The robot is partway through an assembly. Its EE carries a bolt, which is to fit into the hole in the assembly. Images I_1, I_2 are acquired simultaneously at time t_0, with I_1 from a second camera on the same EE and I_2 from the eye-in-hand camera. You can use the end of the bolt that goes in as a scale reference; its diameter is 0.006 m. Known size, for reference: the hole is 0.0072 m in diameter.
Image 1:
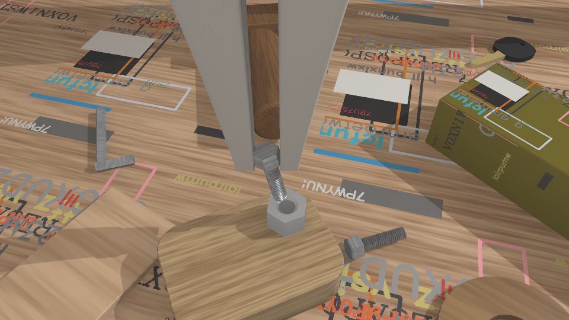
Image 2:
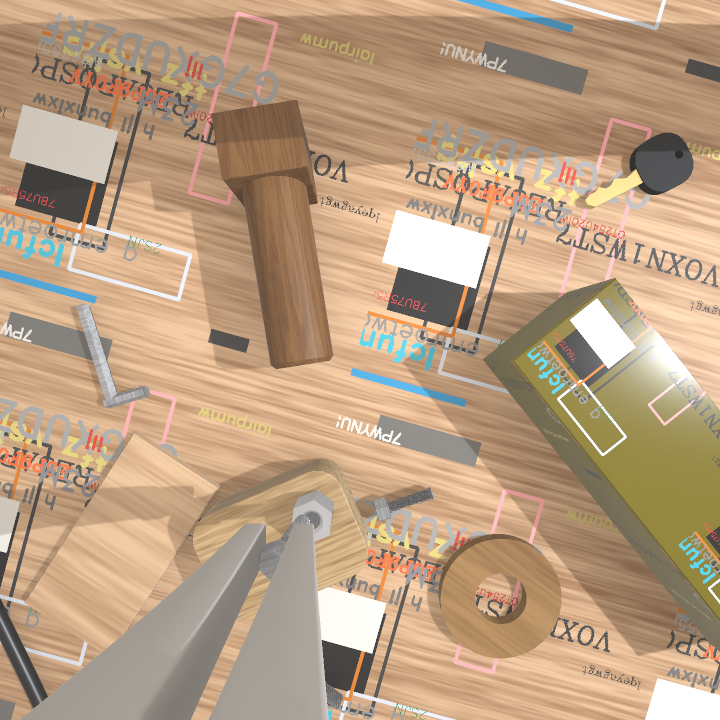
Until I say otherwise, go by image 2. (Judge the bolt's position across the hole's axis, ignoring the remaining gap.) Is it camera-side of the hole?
Yes.

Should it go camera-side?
No.

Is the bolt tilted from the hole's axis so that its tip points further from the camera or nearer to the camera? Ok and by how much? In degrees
nearer, 4°

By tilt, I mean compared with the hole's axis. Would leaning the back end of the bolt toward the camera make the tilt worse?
No

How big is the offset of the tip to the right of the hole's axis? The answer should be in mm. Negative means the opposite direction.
-3

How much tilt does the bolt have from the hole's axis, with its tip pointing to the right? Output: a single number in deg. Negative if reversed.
10

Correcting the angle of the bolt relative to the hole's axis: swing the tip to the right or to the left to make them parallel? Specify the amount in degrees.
left, 10°
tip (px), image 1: [280, 195]
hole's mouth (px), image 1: [287, 205]
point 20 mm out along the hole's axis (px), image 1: [287, 173]
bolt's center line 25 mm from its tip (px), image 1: [266, 156]
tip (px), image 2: [303, 521]
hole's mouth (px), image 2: [311, 522]
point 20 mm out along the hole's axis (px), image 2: [303, 550]
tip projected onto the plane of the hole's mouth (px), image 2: [304, 517]
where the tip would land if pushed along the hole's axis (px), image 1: [280, 201]

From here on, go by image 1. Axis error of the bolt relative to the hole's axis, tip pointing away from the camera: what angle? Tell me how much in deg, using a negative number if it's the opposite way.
1
